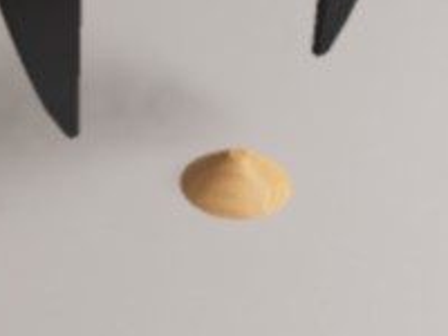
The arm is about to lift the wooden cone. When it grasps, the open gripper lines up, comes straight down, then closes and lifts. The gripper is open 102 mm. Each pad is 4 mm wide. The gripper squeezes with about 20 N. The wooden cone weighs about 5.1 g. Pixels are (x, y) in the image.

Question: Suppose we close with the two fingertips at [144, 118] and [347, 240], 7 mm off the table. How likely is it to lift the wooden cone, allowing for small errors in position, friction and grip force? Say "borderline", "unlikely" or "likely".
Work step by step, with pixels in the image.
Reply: Way in: clear.
The fingers overlap it by 8 mm from their tips.
They meet a corner or a slope.
That's too steep for friction to hold.
Answer: unlikely
